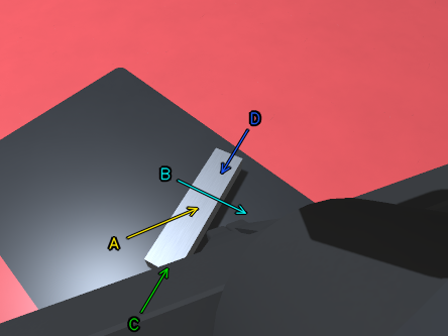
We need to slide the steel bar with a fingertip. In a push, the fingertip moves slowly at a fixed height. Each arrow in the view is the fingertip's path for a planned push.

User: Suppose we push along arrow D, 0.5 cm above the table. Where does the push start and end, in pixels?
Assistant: From (247, 130) to (222, 172)

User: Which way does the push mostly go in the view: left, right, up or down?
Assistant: down

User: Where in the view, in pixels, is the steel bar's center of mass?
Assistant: (198, 209)

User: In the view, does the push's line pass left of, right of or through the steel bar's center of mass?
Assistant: Through it

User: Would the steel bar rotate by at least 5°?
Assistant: No
